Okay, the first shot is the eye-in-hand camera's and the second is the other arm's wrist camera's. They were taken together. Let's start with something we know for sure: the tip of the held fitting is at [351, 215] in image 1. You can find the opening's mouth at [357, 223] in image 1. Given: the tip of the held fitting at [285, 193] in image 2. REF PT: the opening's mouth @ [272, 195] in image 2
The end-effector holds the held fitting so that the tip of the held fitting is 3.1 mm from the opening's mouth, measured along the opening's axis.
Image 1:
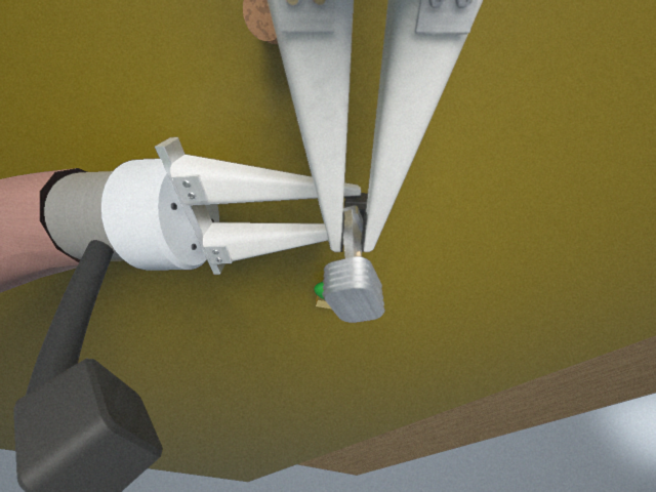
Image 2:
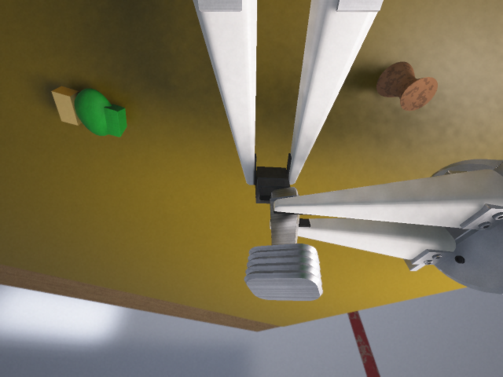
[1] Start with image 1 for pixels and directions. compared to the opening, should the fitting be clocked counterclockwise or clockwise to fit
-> clockwise

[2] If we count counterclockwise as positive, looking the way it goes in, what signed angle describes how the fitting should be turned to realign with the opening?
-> -23.1°

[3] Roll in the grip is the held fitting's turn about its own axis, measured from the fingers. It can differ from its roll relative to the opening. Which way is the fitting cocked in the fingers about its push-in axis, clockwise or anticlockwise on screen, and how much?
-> anticlockwise, 23.6°

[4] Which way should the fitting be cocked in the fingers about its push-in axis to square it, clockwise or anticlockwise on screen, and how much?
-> clockwise, 23.6°

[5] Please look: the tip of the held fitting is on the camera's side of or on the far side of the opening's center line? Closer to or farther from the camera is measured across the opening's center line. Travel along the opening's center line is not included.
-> camera's side

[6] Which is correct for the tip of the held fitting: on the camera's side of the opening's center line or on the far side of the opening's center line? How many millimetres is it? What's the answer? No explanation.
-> 8.6 mm to the camera's side

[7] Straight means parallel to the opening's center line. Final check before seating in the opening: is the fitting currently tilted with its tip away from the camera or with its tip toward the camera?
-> It is tilted with its tip 9.2° toward the camera.

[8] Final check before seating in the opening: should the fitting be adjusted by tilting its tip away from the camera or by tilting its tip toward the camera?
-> It should be adjusted by tilting its tip 9.2° away from the camera.

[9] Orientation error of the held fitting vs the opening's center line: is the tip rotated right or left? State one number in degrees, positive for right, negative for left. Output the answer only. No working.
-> 1.3
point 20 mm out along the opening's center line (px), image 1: [359, 242]
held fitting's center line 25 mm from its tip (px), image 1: [352, 244]
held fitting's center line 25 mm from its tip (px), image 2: [284, 221]
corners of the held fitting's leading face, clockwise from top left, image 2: [273, 190], [294, 186], [297, 197], [276, 200]
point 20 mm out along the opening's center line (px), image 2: [275, 216]
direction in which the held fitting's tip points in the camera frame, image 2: [0.15, -0.65, 0.75]
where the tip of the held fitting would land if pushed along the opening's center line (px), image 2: [284, 190]
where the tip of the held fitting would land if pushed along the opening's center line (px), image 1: [351, 213]
